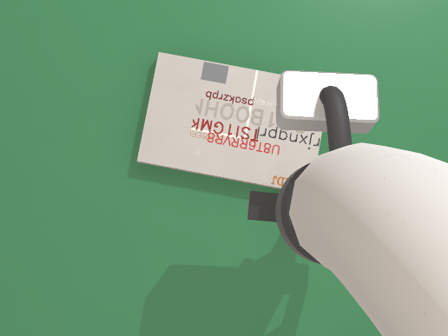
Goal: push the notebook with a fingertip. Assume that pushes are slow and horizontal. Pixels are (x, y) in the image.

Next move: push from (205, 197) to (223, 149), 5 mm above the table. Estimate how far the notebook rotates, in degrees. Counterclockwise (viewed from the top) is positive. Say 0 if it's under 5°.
0
